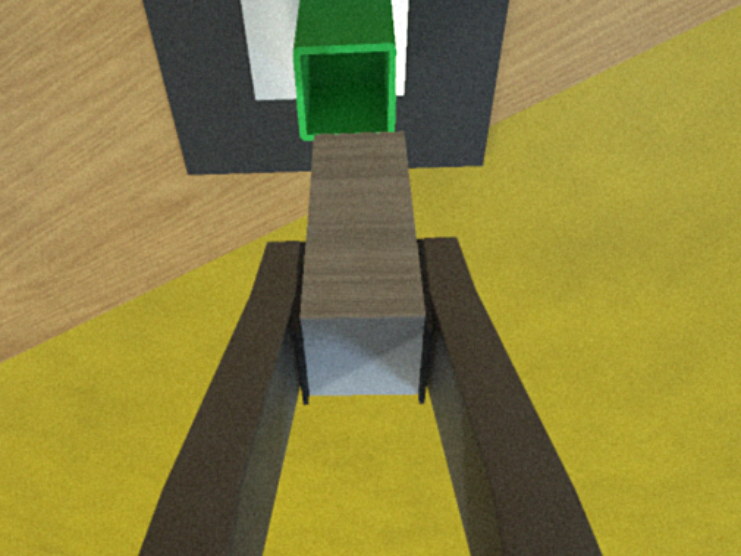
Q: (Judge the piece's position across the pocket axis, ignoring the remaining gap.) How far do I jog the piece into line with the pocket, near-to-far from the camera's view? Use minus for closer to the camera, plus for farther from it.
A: -2.3 mm
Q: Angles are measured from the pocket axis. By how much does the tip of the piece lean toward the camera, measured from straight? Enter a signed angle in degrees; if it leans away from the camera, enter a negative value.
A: -3°
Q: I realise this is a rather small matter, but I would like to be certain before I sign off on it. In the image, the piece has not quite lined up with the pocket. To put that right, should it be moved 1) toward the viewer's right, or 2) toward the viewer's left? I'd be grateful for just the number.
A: 2
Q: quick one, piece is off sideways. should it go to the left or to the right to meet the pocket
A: to the left
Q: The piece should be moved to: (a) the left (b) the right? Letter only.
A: a
